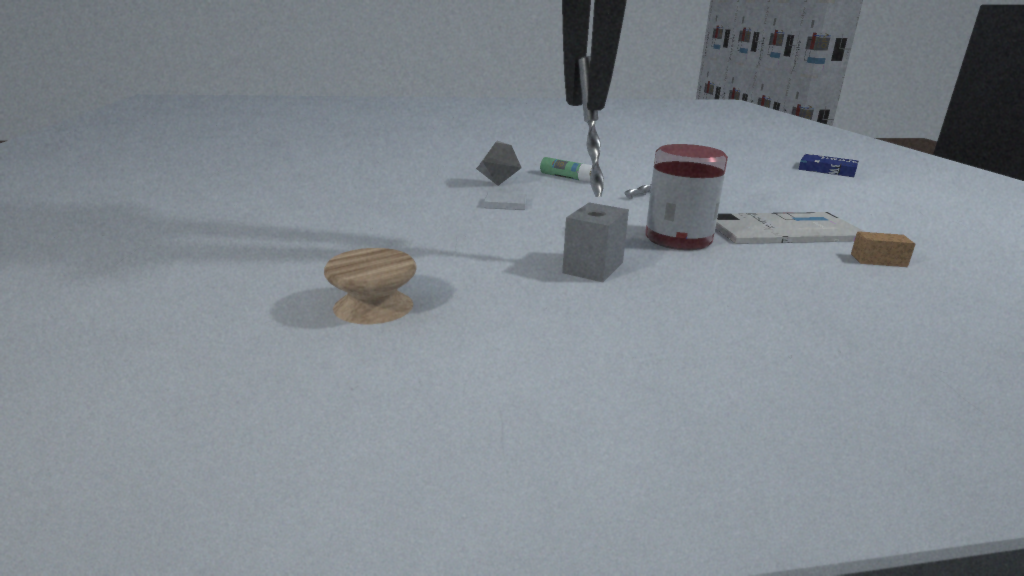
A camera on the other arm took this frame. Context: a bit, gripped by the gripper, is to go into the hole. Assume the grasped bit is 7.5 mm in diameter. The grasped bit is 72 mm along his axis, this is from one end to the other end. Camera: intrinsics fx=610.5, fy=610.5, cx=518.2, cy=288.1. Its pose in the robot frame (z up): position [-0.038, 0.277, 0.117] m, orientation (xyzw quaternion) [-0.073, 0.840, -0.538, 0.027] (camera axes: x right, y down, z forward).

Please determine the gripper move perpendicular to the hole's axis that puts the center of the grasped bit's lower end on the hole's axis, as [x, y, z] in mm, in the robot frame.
[0.6, 5.3, 0.0]
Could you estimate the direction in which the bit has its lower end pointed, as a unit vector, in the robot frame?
[-0.18, 0.20, -0.96]
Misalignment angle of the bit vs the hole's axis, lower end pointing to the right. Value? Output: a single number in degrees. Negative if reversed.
+10
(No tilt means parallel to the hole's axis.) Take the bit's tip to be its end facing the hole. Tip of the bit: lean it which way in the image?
Left
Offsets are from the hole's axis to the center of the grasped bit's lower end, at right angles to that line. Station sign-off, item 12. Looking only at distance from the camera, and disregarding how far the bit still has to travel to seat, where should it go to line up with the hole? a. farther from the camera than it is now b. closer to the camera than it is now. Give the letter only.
b
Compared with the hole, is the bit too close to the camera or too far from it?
Too far
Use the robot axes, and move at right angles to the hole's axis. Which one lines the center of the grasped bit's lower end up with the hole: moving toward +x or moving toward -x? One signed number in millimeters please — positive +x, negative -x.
+0.6
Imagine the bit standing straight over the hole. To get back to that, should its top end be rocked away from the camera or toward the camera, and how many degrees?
Toward the camera, 12 degrees.
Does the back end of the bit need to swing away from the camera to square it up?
No
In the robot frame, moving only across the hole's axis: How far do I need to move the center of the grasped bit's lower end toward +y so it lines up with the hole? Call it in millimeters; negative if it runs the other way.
+5.3
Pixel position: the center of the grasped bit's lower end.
(598, 196)
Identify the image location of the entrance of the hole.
(595, 213)
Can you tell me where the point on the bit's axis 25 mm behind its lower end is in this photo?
(594, 149)
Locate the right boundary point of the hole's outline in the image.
(604, 213)
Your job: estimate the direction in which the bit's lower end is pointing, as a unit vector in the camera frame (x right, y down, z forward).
[0.12, 0.97, 0.20]
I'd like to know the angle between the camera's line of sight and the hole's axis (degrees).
73
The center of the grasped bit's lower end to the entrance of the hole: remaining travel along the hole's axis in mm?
7.9 mm
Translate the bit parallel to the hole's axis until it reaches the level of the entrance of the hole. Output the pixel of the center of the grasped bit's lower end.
(597, 210)
